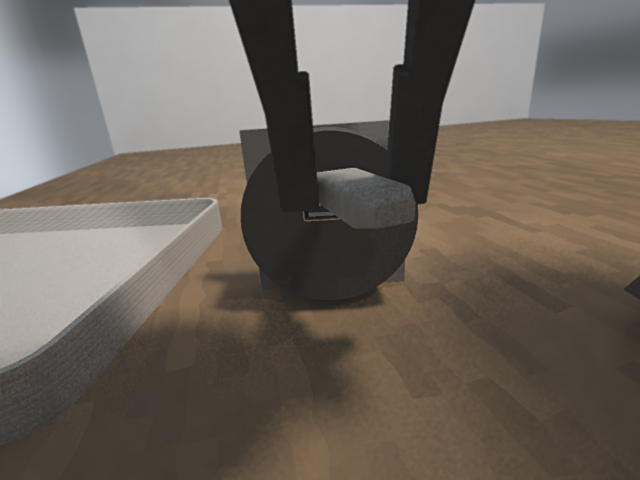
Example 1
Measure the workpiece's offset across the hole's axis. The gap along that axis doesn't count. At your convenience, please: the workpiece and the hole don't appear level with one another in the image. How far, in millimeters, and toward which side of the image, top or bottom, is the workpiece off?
Toward the top, 13 mm
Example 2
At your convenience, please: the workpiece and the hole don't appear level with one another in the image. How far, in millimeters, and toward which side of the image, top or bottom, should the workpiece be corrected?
Toward the bottom, 13 mm
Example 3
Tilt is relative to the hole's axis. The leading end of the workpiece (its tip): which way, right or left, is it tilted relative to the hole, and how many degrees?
Left, 20.3°
